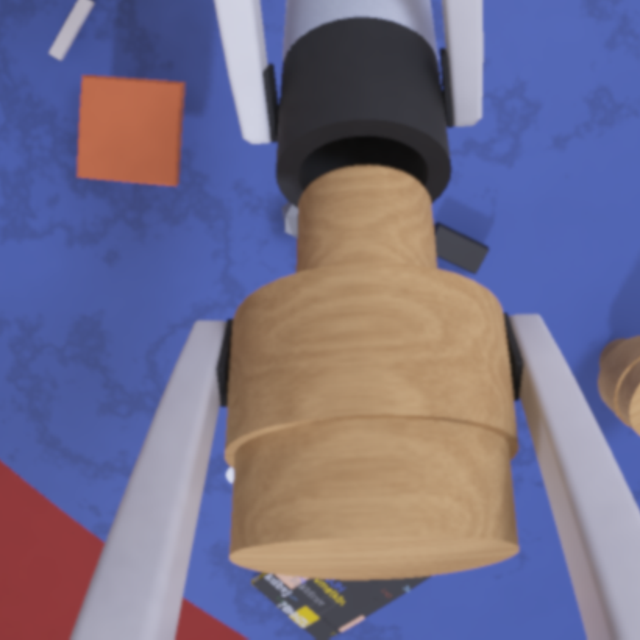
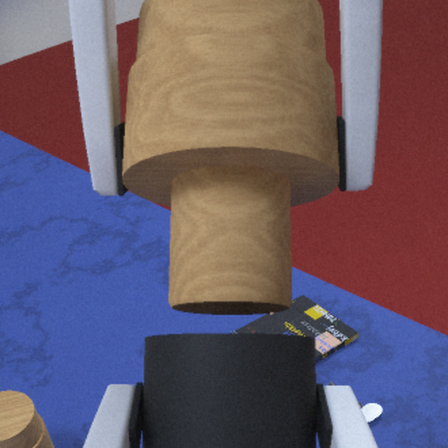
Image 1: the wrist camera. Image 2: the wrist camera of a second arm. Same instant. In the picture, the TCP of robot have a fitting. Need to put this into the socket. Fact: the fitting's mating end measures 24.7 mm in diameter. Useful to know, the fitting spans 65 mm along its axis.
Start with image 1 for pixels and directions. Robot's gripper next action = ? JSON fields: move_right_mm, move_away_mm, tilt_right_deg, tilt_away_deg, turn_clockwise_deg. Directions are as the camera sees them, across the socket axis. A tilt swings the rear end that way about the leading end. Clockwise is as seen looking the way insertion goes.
{"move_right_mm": 0.0, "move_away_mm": 0.0, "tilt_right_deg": 0, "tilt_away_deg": 0, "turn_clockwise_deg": 0}
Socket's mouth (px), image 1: (363, 176)
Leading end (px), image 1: (364, 204)
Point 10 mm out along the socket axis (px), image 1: (365, 220)
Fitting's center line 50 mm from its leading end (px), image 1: (372, 466)
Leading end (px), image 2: (230, 308)
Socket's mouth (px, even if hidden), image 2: (230, 340)
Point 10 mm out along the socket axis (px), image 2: (230, 290)
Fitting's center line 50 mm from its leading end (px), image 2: (231, 80)
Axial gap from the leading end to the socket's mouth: 6.3 mm
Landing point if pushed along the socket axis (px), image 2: (230, 340)
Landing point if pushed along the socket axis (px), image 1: (363, 176)
